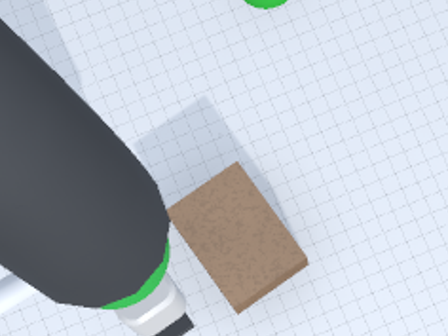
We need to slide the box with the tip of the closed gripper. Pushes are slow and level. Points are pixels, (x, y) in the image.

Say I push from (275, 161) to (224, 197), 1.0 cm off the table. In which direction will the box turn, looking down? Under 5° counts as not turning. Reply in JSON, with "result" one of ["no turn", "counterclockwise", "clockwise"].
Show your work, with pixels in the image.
In the image, it goes mostly left.
The center of mass is at (237, 238).
The push's line passes above the center of mass.
Pushing left, above the center of mass, turns it counterclockwise.
Answer: {"result": "counterclockwise"}
